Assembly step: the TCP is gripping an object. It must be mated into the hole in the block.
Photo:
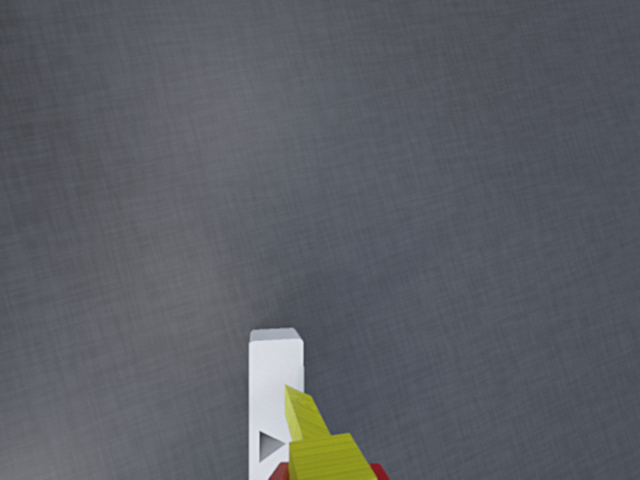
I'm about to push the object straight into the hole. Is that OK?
No. Swing the object's tail end 2° to the left and 3° toward the viewer, pivoting on its tip. Shift the object 18 mm to the left and 25 mm away from the viewer. Then push it straight in.
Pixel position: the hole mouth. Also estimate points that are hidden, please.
(268, 445)
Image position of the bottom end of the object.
(293, 397)
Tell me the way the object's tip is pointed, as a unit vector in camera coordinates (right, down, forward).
[-0.23, 0.03, 0.97]
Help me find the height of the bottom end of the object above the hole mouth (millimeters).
5 mm
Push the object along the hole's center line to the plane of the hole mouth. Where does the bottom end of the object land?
(292, 393)
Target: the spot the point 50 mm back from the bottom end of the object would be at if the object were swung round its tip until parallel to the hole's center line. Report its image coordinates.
(306, 443)
